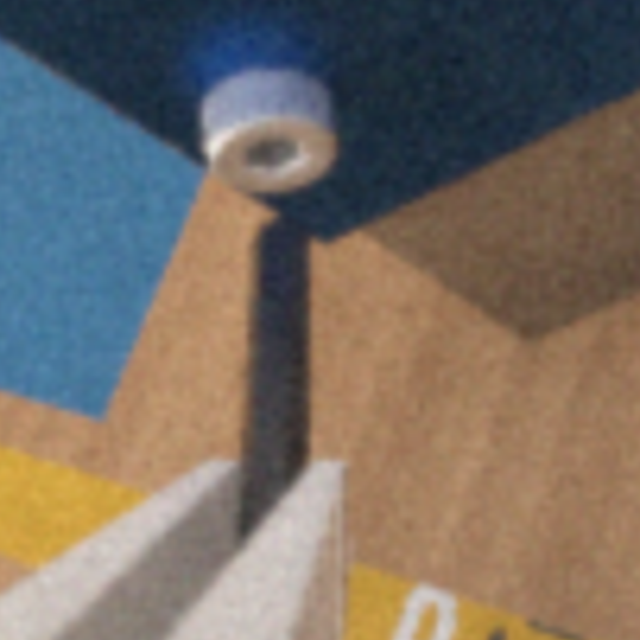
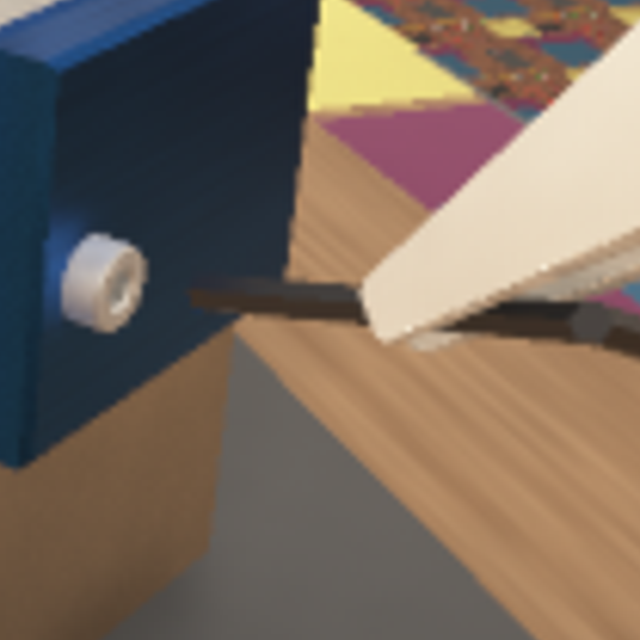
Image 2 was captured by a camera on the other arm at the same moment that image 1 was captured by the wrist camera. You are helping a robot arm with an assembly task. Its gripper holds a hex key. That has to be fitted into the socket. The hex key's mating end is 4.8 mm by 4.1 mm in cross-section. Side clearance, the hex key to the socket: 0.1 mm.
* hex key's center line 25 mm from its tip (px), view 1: (273, 498)
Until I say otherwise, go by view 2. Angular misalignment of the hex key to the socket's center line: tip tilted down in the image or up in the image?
down
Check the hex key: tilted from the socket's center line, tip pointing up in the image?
no
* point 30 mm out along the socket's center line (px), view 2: (349, 366)
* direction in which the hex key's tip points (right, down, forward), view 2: [-0.79, -0.12, 0.60]
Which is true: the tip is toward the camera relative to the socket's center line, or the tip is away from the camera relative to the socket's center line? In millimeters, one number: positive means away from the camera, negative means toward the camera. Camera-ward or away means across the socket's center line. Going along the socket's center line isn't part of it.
0.0
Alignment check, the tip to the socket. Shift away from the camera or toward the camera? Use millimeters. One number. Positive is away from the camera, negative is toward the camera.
0.0
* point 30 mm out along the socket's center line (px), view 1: (317, 486)
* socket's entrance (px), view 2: (122, 289)
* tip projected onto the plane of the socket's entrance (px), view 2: (129, 269)
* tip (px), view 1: (281, 233)
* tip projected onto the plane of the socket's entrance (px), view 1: (269, 140)
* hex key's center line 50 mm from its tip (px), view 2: (618, 326)
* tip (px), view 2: (196, 291)
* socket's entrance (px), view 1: (273, 157)
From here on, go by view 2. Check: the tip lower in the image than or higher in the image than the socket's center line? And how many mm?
higher, 2.5 mm
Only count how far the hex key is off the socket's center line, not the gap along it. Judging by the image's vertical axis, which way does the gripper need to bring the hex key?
Down
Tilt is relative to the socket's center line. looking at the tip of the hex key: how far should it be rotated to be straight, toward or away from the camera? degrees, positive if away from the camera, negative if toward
-5.9°
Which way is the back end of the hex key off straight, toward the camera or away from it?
Toward the camera, by 5.9°.
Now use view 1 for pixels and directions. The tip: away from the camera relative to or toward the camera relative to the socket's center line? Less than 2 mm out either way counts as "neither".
toward
